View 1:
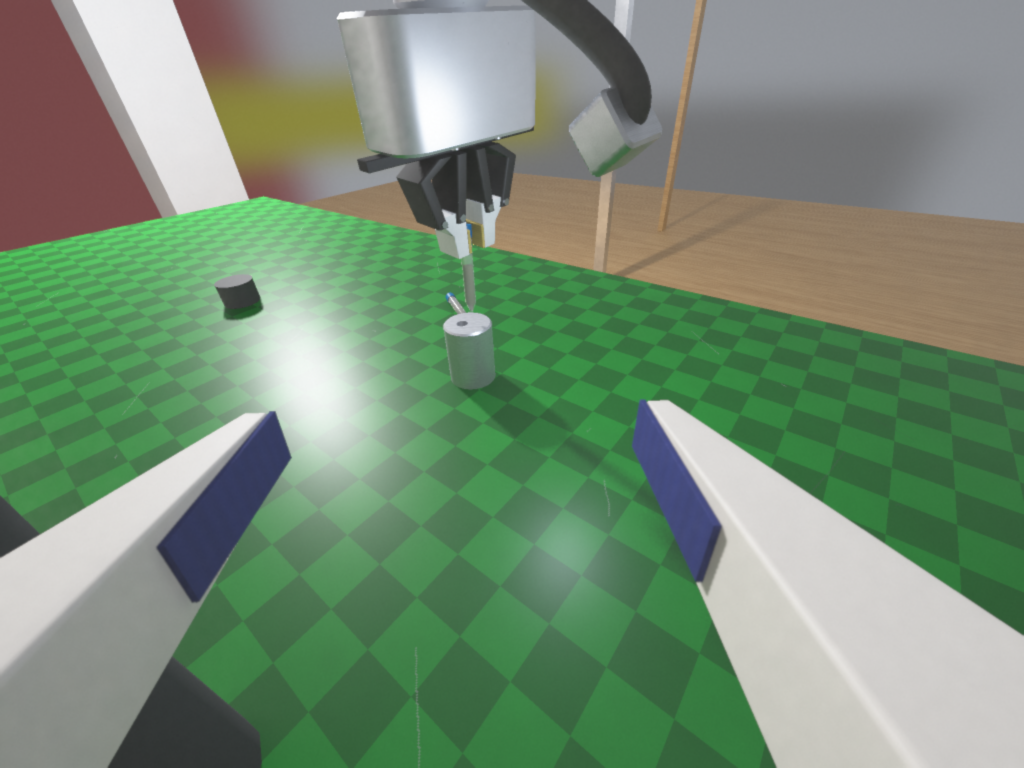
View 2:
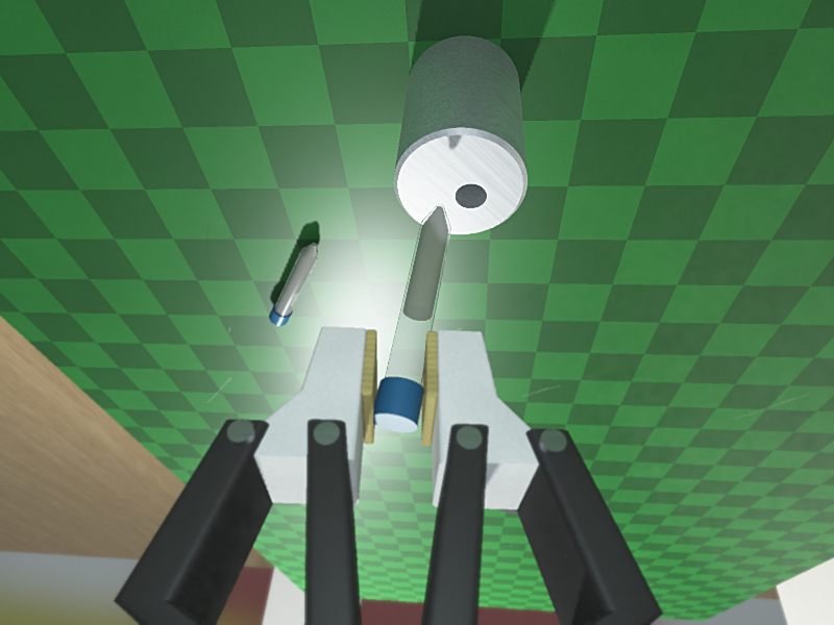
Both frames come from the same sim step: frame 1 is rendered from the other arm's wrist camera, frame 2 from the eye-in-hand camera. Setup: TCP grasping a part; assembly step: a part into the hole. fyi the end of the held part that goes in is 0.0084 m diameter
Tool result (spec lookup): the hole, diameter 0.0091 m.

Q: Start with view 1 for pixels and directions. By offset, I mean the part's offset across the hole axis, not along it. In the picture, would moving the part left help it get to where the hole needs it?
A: Yes
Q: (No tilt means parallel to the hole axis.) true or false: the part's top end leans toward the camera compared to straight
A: false
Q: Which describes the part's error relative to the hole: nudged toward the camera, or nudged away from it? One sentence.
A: It's nudged away from the camera.
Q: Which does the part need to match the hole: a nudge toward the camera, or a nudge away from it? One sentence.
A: It needs a nudge toward the camera.
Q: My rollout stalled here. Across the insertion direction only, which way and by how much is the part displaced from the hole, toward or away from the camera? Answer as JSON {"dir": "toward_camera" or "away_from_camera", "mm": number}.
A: {"dir": "away_from_camera", "mm": 3.4}
